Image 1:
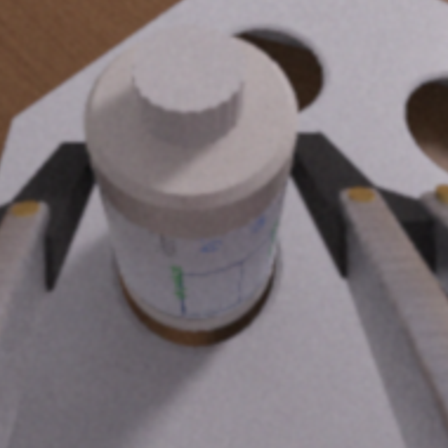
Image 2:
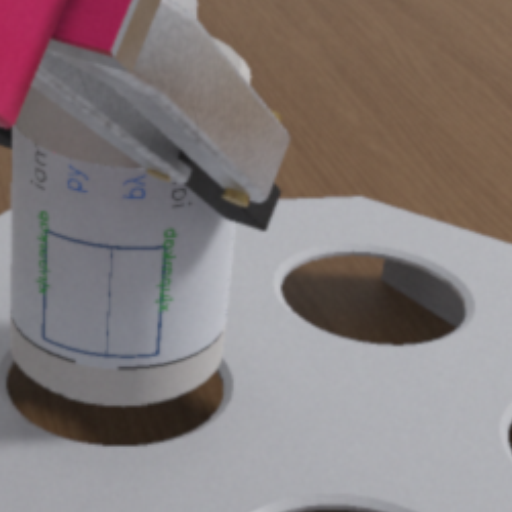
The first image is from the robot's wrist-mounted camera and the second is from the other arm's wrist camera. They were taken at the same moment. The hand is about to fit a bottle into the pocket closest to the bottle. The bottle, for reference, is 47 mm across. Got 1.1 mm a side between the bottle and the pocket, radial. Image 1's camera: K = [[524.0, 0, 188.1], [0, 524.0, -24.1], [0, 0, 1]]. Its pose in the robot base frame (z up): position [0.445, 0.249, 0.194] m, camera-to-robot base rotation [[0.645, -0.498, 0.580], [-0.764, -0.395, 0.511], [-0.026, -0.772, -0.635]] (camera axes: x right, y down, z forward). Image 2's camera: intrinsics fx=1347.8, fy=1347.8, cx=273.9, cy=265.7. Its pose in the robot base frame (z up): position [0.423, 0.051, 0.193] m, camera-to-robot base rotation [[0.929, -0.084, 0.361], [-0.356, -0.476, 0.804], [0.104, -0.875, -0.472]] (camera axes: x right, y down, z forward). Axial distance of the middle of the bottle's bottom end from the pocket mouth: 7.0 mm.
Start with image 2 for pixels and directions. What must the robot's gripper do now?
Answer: It's lined up and straight, so push it straight in.
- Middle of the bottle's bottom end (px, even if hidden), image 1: (195, 243)
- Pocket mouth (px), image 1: (196, 252)
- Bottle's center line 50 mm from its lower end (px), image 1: (191, 151)
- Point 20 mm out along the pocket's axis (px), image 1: (195, 222)
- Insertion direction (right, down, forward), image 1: [0.03, 0.77, 0.63]
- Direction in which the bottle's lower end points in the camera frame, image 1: [0.03, 0.77, 0.64]
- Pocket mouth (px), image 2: (116, 377)
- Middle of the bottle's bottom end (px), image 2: (117, 351)
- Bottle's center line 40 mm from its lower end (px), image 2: (126, 189)
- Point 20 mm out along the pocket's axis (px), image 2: (121, 300)
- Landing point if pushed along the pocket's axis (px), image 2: (115, 377)
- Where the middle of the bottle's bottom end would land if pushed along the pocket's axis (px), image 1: (196, 253)
